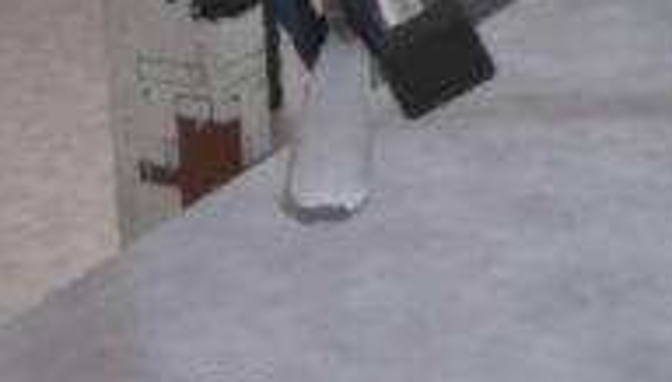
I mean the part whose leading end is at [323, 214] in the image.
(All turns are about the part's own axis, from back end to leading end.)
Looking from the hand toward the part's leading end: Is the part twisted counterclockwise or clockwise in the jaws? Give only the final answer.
counterclockwise
